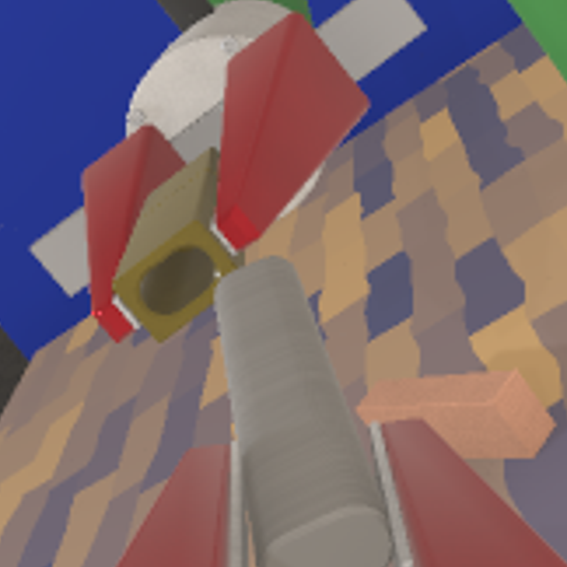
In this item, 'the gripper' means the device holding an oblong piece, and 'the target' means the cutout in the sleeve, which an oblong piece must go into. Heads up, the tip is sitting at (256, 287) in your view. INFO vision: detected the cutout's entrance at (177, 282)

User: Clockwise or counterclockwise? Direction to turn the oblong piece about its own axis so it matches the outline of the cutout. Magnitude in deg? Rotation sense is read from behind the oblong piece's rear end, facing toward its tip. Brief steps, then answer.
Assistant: Across its tip, its midline runs from (220, 303) to (292, 271)
Matched to the cutout, that would run from (225, 311) to (287, 262)
So it's rolled about 16° clockwise
Answer: counterclockwise, 16°

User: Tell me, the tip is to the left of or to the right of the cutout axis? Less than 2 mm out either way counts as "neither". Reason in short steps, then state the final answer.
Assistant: Tip at (256, 287), cutout at (177, 282)
Gap along the axis ≈ 18.7 mm
Pushed straight in, it lands at (257, 256)
Its miss has a component of 75.4 px right
Scale that way ≈ 5.3 px/mm
Offset = 75.4 / 5.3 = 14.2 mm
Answer: right

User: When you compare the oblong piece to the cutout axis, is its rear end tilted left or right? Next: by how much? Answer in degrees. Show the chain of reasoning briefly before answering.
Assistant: Tip at (256, 287)
50 mm back along its center line: (288, 408)
If it were straight, that would be at (251, 404)
The difference has a component of 36.6 px right
At about 7.41 px/mm, that's 36.6 / 7.41 = 4.9 mm
Its rear end leans asin(4.9 / 50) = 6° that way, so its tip points left
Answer: right, 6°

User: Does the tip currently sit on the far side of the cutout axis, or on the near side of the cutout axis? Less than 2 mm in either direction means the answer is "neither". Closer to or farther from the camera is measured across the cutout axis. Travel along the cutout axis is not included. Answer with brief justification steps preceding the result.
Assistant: Tip at (256, 287), cutout at (177, 282)
Gap along the axis ≈ 18.7 mm
Pushed straight in, it lands at (257, 256)
Its miss has a component of 36.0 px to the near side
Scale that way ≈ 5.12 px/mm
Offset = 36.0 / 5.12 = 7.0 mm
Answer: near side

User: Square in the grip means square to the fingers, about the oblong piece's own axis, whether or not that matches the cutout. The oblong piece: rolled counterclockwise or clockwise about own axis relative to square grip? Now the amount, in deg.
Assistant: counterclockwise, 16°
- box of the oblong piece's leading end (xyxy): [218, 258, 294, 315]
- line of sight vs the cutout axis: 18°
